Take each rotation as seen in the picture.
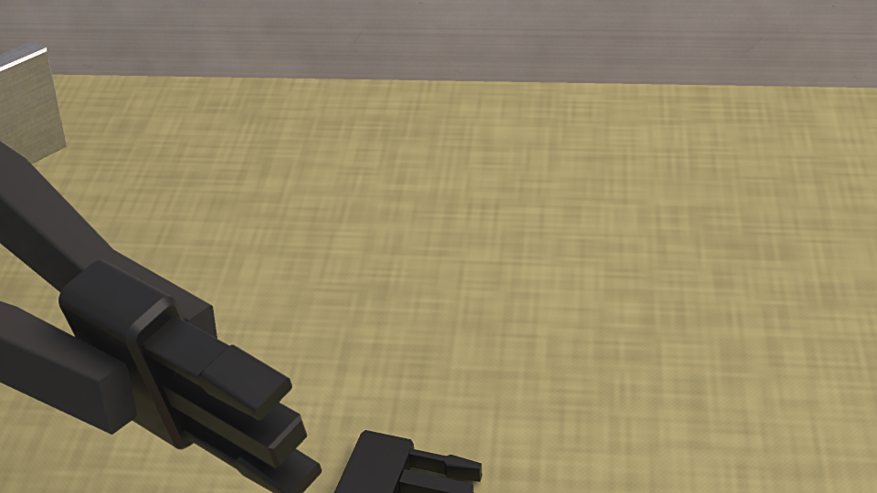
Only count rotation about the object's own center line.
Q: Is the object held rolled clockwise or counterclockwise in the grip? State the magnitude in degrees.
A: counterclockwise, 12.8 degrees
